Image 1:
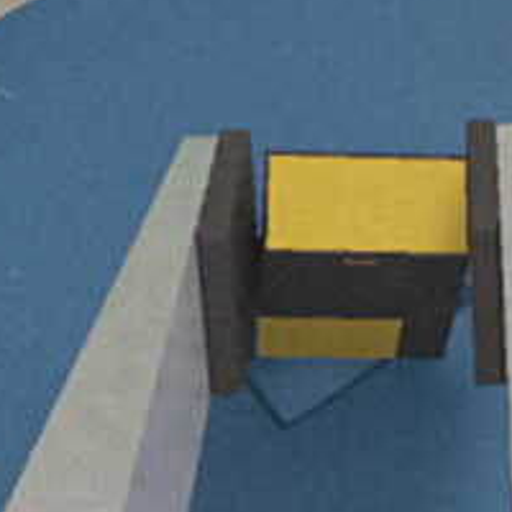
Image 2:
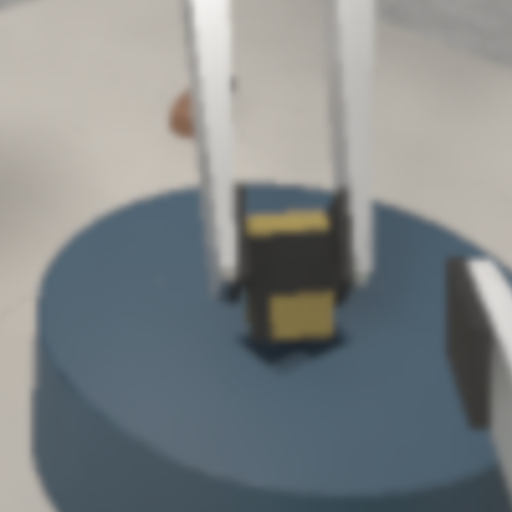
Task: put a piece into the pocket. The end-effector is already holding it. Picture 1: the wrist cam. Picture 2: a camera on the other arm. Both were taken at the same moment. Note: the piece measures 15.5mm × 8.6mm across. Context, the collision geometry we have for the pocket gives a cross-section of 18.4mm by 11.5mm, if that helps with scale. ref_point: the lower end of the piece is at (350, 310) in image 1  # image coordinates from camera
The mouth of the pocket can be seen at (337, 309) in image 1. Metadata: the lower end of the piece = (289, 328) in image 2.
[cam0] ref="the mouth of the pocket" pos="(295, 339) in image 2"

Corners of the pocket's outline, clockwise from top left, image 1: (210, 321), (385, 207), (464, 297), (286, 418)
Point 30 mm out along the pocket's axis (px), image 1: (303, 109)
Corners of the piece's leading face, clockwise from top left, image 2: (246, 321), (325, 314), (333, 335), (251, 342)
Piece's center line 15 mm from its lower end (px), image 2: (287, 257)
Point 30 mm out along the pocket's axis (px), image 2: (316, 205)
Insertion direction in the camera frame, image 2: [-0.10, 0.86, 0.51]
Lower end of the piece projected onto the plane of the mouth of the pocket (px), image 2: (288, 335)
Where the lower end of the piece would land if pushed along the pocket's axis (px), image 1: (351, 320)
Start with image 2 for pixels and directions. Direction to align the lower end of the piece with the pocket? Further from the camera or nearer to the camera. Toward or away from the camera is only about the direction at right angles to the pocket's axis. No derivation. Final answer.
Nearer
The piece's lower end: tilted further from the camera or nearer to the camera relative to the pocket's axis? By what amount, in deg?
6 deg nearer
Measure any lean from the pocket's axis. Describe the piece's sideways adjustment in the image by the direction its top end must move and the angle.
Right, 9°
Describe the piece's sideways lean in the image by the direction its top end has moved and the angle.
Left, 9°
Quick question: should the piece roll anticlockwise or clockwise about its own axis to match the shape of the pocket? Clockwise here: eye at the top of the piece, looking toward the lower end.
Anticlockwise
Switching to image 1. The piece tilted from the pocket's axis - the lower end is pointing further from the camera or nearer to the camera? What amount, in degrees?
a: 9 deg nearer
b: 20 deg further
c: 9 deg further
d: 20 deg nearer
c
